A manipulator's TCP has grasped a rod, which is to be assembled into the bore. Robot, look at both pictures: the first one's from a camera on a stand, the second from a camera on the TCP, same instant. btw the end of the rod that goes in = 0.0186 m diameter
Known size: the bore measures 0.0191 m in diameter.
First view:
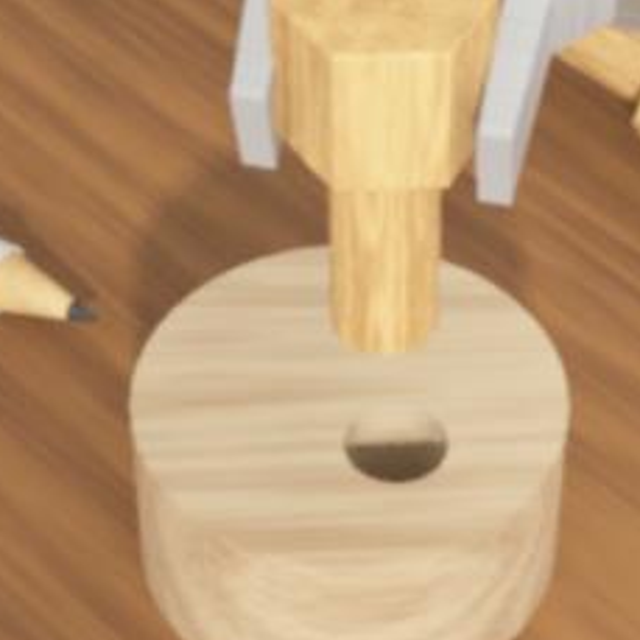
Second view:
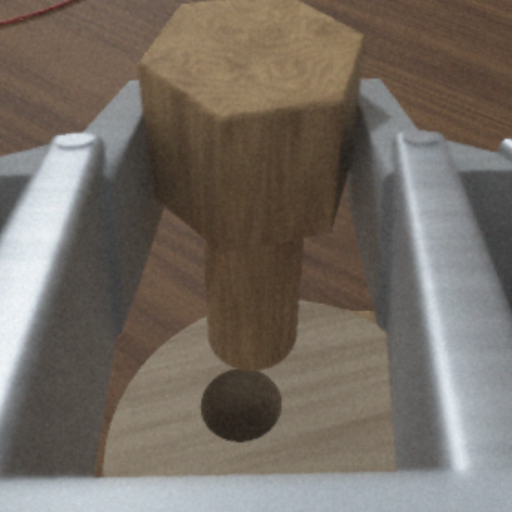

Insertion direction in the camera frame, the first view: [-0.10, 0.69, 0.72]
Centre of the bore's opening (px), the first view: (396, 443)
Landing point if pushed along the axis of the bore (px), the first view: (382, 433)
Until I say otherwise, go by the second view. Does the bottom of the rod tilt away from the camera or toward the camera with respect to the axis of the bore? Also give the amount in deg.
Away, 1°
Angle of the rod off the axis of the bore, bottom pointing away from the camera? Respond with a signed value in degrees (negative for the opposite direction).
1
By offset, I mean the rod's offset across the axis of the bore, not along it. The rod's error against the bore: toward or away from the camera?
Toward
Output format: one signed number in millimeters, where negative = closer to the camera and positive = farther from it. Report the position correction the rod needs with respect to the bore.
2.2
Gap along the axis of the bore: 28.2 mm
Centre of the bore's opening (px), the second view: (241, 403)
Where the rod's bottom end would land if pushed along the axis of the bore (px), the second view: (253, 411)
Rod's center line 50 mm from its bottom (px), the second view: (254, 160)
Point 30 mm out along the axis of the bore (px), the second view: (238, 324)
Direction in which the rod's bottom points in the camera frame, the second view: [-0.04, 0.78, 0.63]
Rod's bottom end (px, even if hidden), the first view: (384, 325)
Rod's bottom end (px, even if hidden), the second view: (252, 337)
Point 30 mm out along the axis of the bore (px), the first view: (399, 328)
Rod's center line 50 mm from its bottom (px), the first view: (384, 106)
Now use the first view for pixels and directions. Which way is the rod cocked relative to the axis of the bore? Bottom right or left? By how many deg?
Right, 1°
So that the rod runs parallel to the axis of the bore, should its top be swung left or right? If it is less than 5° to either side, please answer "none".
none
